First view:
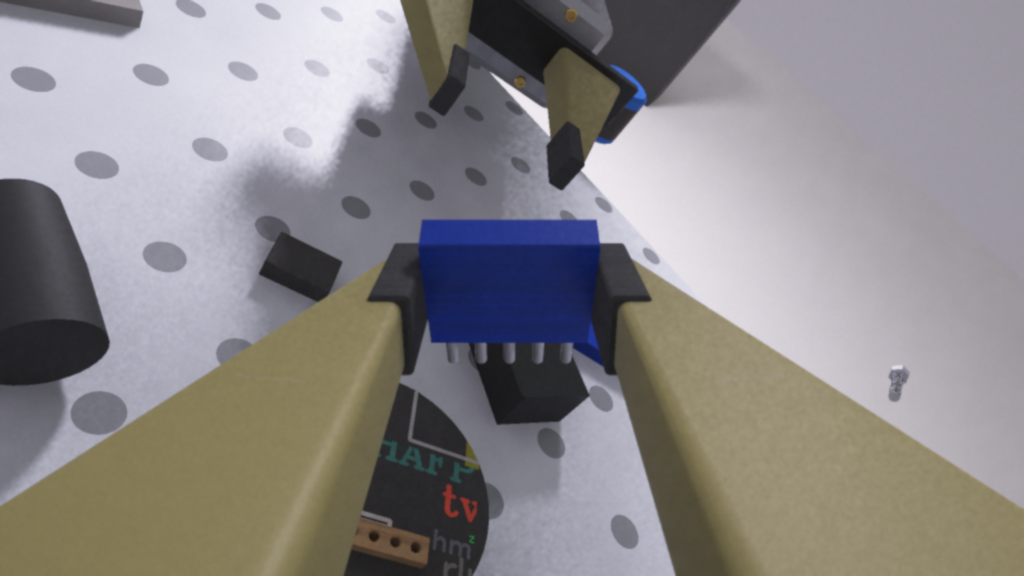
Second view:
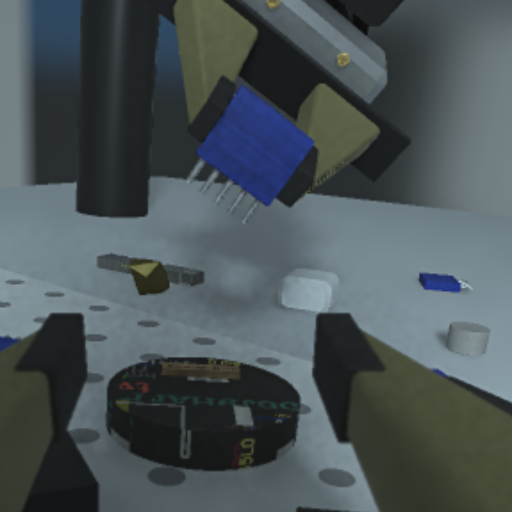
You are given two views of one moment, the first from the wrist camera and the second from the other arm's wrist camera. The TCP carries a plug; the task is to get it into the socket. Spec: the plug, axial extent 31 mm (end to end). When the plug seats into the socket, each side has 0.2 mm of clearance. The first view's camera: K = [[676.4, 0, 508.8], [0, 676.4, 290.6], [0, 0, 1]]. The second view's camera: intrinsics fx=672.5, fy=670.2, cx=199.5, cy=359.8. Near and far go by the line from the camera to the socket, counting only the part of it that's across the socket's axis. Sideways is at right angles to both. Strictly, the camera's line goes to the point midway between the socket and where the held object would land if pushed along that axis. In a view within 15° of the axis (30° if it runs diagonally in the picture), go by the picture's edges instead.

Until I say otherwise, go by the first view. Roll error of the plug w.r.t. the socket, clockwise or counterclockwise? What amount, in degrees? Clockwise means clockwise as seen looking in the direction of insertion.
2° counterclockwise
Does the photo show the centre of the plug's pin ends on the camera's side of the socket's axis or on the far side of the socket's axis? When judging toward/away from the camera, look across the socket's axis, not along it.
far side
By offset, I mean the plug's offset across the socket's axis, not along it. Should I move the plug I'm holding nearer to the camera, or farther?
I should move it nearer.
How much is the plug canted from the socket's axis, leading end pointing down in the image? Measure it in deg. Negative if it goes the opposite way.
+24
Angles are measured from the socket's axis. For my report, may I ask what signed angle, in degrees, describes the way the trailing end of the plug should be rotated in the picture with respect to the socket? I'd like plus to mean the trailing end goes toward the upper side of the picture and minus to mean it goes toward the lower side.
-24°
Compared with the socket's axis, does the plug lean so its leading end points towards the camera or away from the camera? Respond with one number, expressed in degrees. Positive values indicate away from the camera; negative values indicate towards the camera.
+21
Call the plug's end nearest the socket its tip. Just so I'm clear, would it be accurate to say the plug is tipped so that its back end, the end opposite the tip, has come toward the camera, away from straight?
Yes
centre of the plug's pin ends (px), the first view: [509, 359]
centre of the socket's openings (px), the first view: [374, 535]
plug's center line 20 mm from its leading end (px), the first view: [509, 282]
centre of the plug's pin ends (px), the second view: [215, 203]
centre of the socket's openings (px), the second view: [201, 367]
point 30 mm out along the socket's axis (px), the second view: [207, 281]
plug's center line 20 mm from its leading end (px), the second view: [255, 146]
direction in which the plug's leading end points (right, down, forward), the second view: [-0.58, 0.79, 0.22]
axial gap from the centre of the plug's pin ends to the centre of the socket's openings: 57 mm
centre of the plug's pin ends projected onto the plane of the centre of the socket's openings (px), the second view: [202, 378]
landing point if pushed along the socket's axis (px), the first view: [381, 491]
